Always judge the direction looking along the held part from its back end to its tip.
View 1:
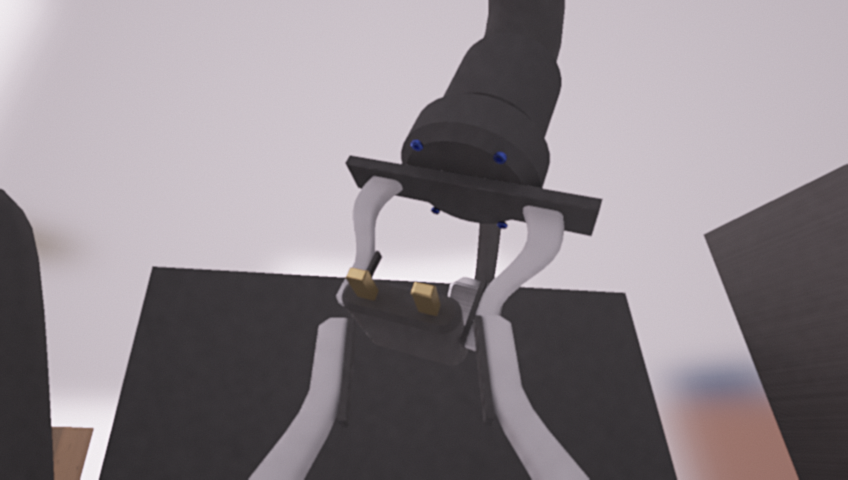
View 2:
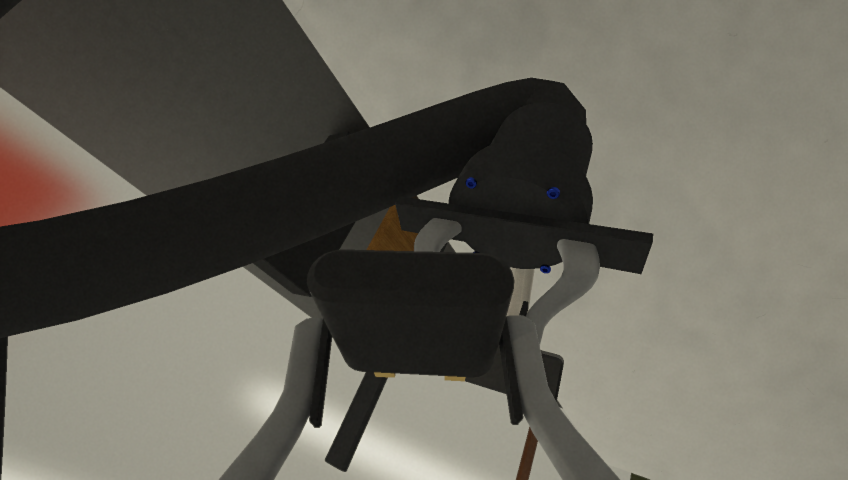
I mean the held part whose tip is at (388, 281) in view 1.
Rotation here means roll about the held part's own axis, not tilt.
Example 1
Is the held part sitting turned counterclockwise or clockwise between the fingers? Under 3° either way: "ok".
Clockwise
